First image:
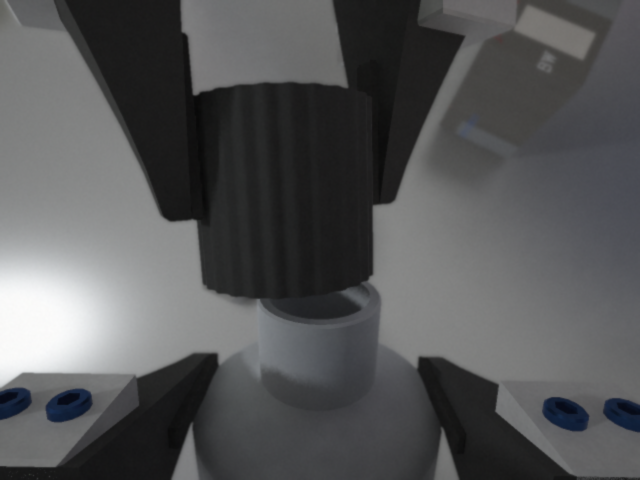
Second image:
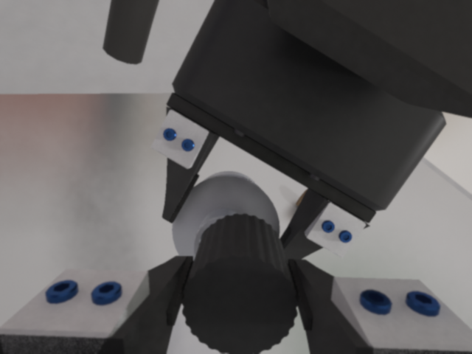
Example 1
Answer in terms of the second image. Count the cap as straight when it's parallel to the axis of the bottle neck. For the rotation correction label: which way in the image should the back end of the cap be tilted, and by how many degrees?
Right, 1.8°

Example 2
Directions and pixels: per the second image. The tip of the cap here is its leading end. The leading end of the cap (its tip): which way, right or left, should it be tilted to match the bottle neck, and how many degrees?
Left, 1.8°

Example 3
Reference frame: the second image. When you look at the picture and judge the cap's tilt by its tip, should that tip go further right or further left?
The tip should go further left.

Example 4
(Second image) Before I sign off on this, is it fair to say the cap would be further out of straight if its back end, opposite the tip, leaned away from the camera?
Yes

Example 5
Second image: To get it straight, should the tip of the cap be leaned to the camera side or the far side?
Lean it 9.6° to the far side.

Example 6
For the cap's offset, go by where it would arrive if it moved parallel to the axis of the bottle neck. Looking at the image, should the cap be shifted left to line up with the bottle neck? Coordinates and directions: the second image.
Yes

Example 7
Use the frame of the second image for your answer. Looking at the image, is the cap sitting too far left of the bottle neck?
No
